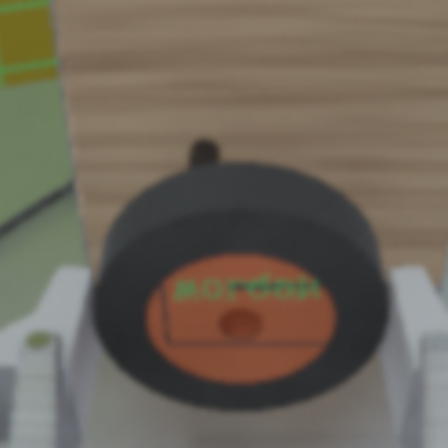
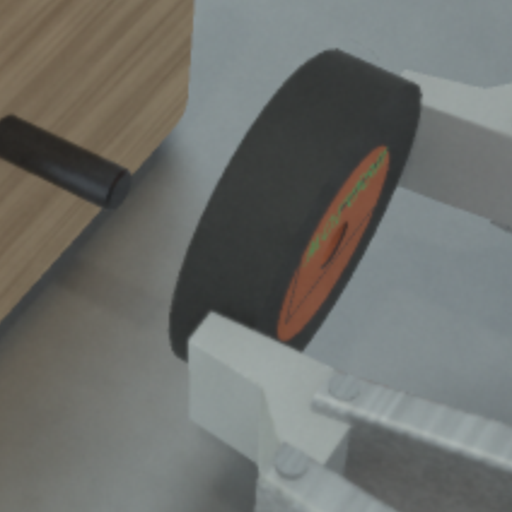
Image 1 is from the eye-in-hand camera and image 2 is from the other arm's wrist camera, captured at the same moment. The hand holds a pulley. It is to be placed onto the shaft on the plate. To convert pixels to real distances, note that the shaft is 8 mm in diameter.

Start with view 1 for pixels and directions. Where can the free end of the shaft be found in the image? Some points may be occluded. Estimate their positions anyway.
(200, 211)
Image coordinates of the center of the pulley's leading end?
(240, 272)
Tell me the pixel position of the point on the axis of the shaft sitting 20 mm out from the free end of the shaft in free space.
(196, 269)
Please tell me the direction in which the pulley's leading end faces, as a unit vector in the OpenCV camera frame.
[0.01, -0.61, 0.79]
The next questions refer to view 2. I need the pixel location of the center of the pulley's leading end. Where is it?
(257, 207)
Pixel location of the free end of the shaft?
(120, 191)
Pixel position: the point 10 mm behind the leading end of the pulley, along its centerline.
(310, 233)
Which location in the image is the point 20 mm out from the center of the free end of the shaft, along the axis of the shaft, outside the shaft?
(222, 240)
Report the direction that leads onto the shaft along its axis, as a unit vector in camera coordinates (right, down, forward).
[-0.81, -0.46, 0.37]
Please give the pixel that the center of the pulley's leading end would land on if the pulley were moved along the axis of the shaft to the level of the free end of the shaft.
(149, 157)
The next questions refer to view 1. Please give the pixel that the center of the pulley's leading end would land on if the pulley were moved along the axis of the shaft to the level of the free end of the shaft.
(240, 209)
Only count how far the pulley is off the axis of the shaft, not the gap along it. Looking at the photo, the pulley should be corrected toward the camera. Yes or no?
No
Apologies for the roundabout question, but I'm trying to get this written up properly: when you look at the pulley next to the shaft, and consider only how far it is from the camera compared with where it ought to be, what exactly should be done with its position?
Move it farther from the camera
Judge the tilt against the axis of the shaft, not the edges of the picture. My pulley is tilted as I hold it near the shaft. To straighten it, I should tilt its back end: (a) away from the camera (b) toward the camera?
b
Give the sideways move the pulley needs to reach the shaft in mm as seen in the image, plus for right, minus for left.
-9 mm
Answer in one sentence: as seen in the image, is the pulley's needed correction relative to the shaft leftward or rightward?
Its needed correction is leftward.
